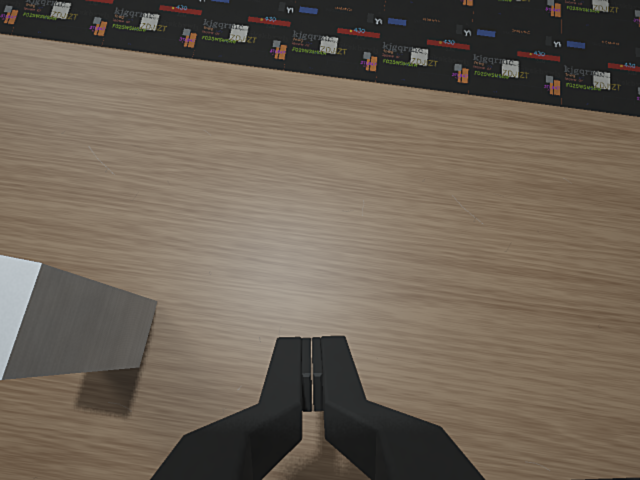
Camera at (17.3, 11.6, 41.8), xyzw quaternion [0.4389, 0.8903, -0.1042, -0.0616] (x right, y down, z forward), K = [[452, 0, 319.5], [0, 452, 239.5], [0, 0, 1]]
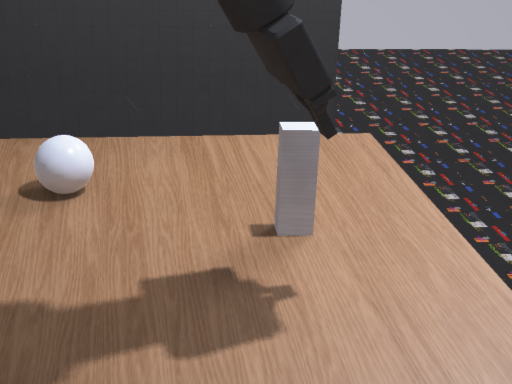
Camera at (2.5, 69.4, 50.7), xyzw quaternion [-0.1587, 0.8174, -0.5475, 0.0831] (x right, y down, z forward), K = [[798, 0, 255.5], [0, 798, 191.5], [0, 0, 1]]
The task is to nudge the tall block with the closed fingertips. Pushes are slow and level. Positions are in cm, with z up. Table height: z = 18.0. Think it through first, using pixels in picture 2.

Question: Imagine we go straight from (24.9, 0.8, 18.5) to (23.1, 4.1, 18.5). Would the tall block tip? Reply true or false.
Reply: Center of mass: (296, 179)
Path: (274, 210) to (282, 226)
The push is 0.5 cm up, and the edge of the base is 1.4 cm past the center of mass.
Tipping takes table friction over about 2.8, and most tables have less.
Answer: false
